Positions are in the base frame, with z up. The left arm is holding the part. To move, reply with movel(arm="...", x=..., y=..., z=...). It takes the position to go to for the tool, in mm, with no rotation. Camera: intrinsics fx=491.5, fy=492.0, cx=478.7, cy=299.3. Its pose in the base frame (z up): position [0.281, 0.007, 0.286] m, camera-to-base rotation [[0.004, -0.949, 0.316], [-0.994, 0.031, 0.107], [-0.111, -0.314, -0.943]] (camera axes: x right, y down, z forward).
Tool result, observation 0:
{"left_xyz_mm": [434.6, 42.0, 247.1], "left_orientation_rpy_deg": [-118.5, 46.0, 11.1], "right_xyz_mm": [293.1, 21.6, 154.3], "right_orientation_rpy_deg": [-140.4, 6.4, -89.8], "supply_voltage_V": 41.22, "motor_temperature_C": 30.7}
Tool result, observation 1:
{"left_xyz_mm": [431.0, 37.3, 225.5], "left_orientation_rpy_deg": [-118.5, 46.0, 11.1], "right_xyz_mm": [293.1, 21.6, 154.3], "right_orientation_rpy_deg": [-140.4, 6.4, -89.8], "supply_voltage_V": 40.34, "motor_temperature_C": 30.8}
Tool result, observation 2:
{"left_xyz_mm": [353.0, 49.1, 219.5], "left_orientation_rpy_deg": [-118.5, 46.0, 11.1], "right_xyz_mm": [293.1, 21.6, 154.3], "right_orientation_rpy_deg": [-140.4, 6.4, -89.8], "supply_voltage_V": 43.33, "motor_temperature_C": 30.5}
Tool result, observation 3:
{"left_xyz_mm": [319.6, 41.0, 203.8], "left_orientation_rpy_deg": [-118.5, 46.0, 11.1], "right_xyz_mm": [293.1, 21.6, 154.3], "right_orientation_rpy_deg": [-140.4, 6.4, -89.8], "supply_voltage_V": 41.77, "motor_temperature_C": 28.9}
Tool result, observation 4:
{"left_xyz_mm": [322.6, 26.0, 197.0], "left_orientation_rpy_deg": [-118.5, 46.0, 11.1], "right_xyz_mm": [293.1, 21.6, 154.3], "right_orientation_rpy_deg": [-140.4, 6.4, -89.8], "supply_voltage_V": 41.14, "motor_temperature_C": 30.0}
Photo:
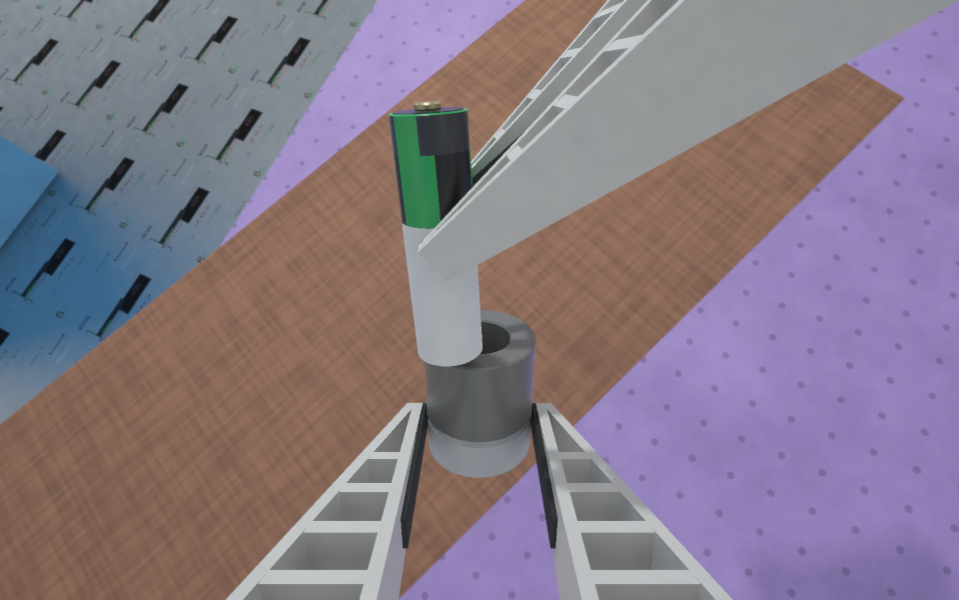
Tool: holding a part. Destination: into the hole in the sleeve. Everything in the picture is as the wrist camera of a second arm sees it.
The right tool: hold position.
movel(arm="right", x=293.1, y=21.6, z=154.3)
